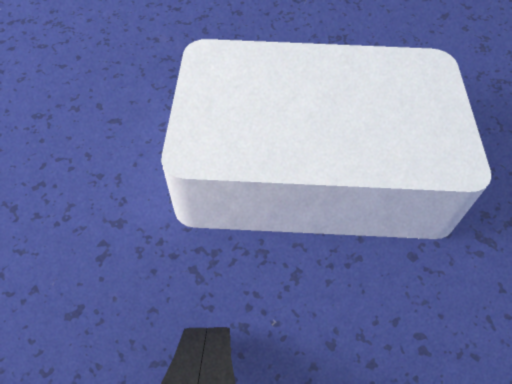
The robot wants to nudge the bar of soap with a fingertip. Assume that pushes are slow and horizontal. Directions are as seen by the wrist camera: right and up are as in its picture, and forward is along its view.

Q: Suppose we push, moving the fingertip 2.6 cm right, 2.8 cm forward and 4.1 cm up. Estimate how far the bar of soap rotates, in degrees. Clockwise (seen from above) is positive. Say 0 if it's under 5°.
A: 0

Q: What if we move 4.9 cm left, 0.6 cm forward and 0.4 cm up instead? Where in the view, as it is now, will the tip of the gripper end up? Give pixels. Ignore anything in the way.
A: (28, 312)
